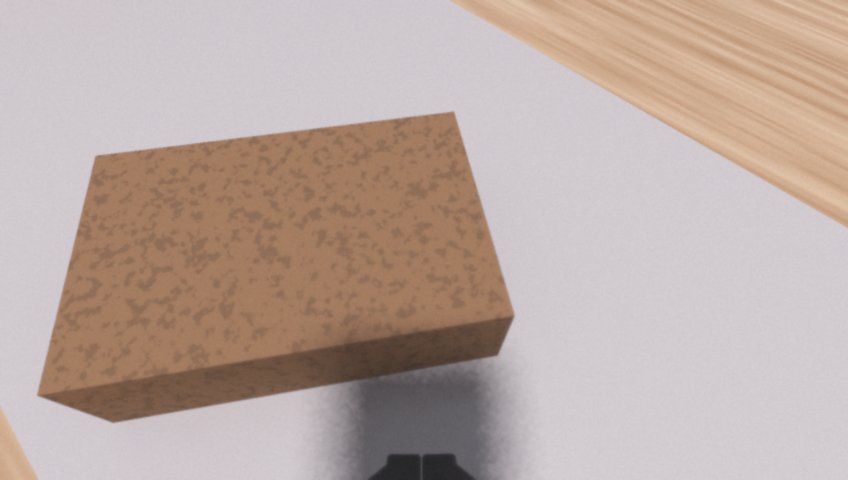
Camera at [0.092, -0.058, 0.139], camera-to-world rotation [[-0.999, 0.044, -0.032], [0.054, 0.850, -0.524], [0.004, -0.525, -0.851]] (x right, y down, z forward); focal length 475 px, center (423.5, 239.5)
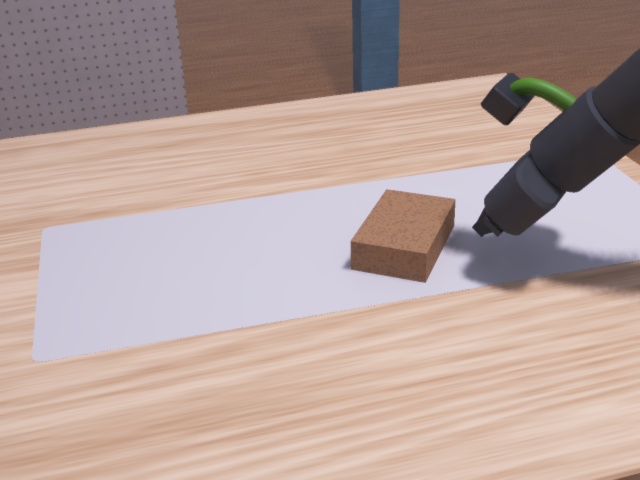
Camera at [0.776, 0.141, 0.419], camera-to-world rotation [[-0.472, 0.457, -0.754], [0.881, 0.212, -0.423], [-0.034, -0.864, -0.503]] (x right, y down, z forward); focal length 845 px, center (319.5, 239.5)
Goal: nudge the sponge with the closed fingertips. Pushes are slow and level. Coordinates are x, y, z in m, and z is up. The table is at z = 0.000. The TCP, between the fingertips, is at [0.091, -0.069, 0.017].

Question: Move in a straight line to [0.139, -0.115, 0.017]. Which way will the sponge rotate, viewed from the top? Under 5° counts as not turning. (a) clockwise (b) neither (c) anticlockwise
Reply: a
